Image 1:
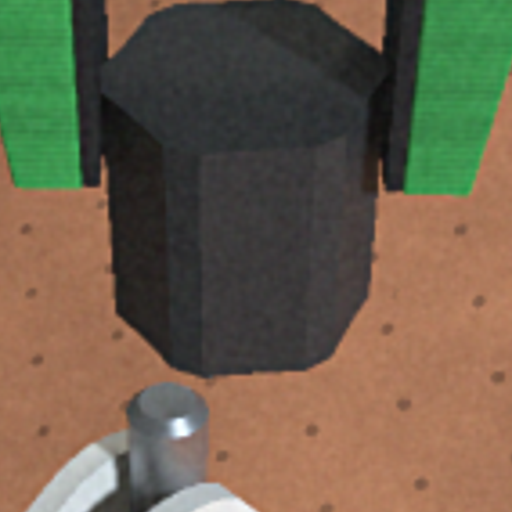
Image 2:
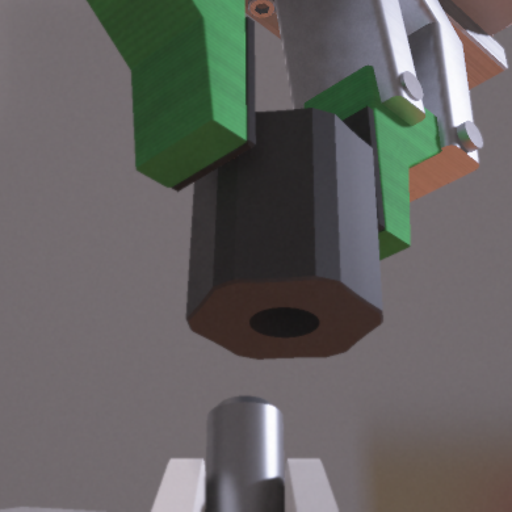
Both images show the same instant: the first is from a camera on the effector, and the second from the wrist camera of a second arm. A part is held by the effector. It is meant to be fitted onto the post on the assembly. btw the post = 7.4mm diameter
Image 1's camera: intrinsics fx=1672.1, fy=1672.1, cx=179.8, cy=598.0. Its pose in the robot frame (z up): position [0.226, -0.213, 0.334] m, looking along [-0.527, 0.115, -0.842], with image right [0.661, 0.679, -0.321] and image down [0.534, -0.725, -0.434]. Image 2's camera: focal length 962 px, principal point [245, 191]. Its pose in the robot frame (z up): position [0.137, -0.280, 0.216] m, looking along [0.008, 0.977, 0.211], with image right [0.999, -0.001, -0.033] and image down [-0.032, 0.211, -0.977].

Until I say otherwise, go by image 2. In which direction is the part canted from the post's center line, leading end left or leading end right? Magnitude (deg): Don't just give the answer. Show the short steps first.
Leading end at [284, 322]
20 mm back along its center line: [284, 172]
If it were straight, that would be at [280, 176]
The difference has a component of 3.7 px right
At about 8.25 px/mm, that's 3.7 / 8.25 = 0.4 mm
Its rear end leans asin(0.4 / 20) = 1° that way, so its leading end points left
Answer: left, 1 degree
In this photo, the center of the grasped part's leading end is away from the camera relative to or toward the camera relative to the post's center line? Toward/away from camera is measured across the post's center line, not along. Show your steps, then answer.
Image 2: leading end at [284, 322], post at [245, 406]
Image 1: leading end at [241, 297], post at [167, 401]
Let g be the gap along the axis, d the offset away from image 2's camera, and s the offset to the right in image 2
s ≈ 4.2 mm
In image 2 it looks 8.9 mm out along the axis: 0.92 g - 0.39 d + 0.01 s = 8.9
In image 1 it looks 6.4 mm across the axis (right is positive): 0.77 d + 0.64 s = 6.4
Solving: g = 11.7 mm, d = 4.8 mm
Answer: away
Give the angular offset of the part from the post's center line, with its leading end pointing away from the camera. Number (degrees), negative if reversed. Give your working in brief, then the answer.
Leading end at [284, 322]
20 mm back along its center line: [284, 172]
If it were straight, that would be at [280, 176]
The difference has a component of 3.8 px toward the camera
At about 4.9 px/mm, that's 3.8 / 4.9 = 0.8 mm
Its rear end leans asin(0.8 / 20) = 2° that way, so its leading end points away from the camera
Answer: +2
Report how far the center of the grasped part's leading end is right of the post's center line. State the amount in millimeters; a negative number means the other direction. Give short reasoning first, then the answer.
Leading end at [284, 322], post at [245, 406]
Gap along the axis ≈ 11.7 mm
Pushed straight on, it lands at [287, 424]
Its miss has a component of 41.7 px right
Scale that way ≈ 9.95 px/mm
Offset = 41.7 / 9.95 = 4.2 mm
Answer: +4.2
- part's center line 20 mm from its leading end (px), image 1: [242, 92]
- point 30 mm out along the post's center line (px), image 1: [162, 106]
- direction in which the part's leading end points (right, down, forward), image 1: [0.02, 0.64, 0.77]
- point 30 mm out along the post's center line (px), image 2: [245, 163]
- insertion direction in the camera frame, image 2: [0.00, 0.81, -0.58]
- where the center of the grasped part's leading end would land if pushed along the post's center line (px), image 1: [238, 401]
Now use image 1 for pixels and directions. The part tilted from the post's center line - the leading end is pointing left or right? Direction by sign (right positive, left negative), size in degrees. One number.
+1
